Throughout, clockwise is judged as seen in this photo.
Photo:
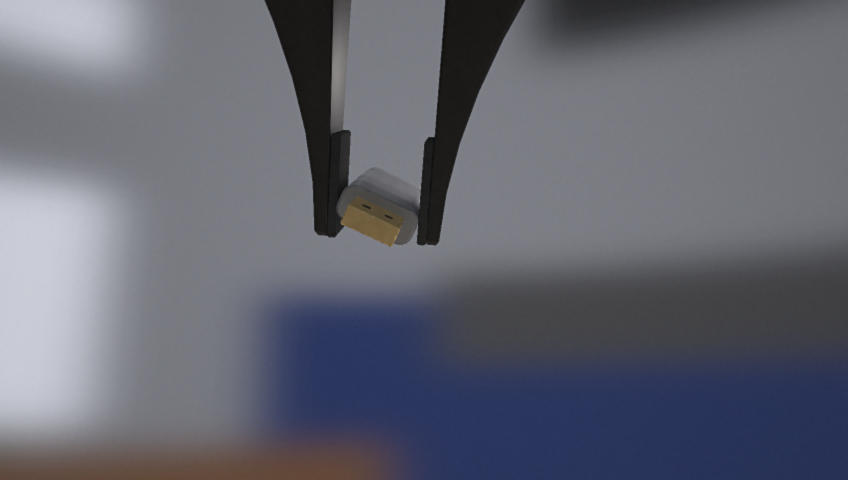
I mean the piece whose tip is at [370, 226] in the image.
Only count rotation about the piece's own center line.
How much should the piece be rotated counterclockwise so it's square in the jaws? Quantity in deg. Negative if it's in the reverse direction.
20
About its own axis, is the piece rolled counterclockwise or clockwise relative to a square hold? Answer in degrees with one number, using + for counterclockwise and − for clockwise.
-20
